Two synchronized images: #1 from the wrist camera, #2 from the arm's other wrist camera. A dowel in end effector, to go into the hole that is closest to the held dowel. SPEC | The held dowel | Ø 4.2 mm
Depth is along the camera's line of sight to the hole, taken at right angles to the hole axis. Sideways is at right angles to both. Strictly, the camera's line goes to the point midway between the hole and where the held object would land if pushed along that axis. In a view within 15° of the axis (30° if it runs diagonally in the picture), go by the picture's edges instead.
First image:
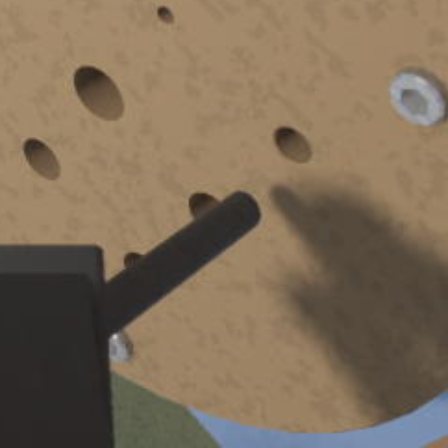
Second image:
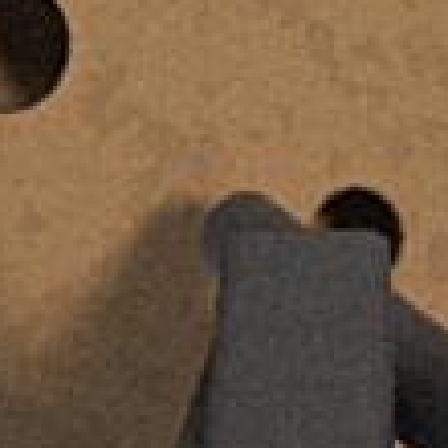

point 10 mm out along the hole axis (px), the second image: (344, 283)
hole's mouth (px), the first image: (291, 146)
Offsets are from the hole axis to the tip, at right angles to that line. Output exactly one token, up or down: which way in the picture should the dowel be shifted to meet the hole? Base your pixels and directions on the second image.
down
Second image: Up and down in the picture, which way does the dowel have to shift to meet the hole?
Down
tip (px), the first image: (243, 210)
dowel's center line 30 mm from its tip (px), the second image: (431, 391)
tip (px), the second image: (244, 237)
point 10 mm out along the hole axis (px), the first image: (243, 201)
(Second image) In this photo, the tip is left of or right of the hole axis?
left
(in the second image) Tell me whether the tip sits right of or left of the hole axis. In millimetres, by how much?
left, 5 mm
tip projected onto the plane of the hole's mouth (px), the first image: (276, 172)
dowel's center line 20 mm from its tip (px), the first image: (142, 284)
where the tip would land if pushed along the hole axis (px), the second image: (255, 208)
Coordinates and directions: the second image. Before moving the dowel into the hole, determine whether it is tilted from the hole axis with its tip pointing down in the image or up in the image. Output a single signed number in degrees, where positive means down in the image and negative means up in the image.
0
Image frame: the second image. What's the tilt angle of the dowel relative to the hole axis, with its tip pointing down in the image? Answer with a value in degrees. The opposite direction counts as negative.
0
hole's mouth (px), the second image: (355, 238)
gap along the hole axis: 7 mm
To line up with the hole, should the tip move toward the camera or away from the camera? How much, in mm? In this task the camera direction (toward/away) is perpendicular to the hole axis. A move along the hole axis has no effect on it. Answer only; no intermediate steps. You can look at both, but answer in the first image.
toward, 5 mm
